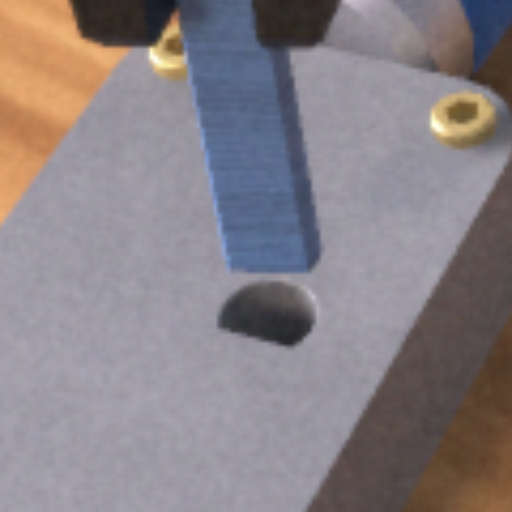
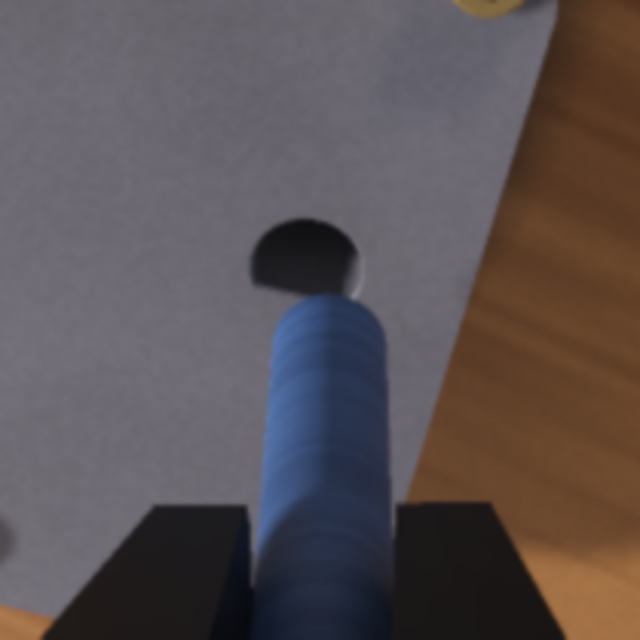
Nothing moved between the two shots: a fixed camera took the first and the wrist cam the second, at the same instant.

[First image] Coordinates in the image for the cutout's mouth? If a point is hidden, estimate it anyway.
[268, 316]

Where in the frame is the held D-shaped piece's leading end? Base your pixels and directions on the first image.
[274, 255]

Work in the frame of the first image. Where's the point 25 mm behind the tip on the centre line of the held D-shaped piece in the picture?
[232, 28]

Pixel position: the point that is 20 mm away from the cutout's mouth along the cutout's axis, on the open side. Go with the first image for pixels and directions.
[232, 152]

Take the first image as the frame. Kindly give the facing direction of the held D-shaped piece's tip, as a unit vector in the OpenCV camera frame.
[0.02, 0.73, 0.68]

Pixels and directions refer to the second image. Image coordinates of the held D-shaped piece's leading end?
[330, 343]

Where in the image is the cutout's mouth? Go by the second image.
[307, 268]

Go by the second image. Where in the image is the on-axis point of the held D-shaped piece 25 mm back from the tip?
[324, 585]

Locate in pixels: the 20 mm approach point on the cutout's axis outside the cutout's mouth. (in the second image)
[296, 440]

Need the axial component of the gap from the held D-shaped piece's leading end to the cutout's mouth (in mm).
8.5 mm

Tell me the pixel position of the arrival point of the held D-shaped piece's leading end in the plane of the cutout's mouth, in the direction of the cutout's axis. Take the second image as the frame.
[332, 276]

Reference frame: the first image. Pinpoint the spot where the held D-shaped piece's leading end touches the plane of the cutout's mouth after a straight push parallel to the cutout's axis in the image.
[288, 322]

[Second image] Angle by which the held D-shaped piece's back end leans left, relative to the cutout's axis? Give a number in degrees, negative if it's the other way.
0

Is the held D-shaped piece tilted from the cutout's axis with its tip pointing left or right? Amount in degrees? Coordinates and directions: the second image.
0°

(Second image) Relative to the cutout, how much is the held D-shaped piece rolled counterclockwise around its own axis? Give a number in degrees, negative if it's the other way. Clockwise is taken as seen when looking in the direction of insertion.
17

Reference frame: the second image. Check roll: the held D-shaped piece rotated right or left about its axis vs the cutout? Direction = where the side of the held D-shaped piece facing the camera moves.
Left

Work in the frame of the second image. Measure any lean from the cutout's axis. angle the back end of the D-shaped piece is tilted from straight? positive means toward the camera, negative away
+2°

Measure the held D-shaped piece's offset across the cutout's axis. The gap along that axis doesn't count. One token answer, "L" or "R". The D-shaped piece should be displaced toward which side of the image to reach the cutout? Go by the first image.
L

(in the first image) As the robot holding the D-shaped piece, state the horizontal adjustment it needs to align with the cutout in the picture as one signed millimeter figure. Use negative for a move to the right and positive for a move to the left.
+1.5 mm

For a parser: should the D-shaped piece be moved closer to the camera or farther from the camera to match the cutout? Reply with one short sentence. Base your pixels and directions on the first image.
It should be moved farther from the camera.

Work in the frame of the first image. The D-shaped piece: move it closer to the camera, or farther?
Farther
